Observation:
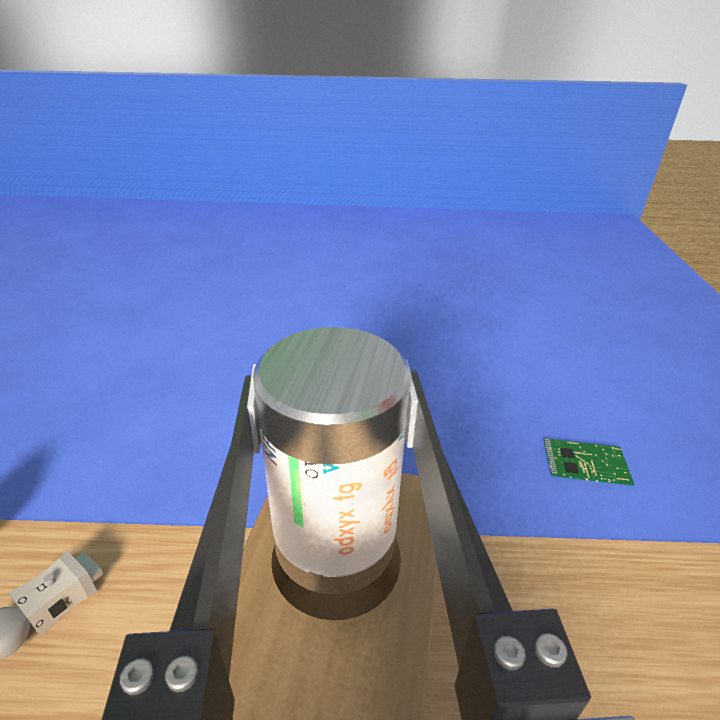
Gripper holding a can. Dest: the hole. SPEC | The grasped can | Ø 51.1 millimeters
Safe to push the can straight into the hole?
Yes. It's lined up and straight, so push it straight in.
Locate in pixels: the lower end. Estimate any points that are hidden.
(335, 540)
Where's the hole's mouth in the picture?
(336, 556)
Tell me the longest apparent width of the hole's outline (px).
129 px
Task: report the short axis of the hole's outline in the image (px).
115 px
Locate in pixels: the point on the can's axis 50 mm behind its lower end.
(333, 459)
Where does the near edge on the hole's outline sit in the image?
(337, 620)
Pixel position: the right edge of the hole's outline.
(400, 554)
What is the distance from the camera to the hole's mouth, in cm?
24.4 cm
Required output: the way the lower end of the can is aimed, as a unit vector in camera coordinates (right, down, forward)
[-0.01, 0.81, 0.59]
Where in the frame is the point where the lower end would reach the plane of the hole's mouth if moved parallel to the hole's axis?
(335, 557)
